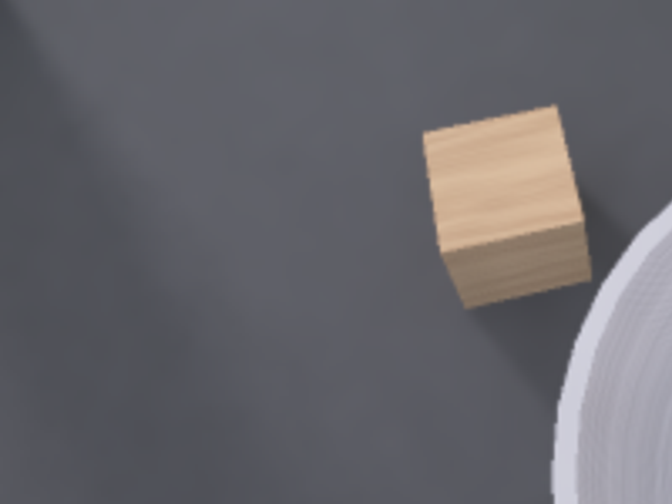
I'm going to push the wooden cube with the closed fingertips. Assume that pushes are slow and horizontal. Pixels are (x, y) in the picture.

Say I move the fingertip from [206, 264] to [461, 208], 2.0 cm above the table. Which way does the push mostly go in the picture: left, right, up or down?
right

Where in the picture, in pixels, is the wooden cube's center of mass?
[510, 208]

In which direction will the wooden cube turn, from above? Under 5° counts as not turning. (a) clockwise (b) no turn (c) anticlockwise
b
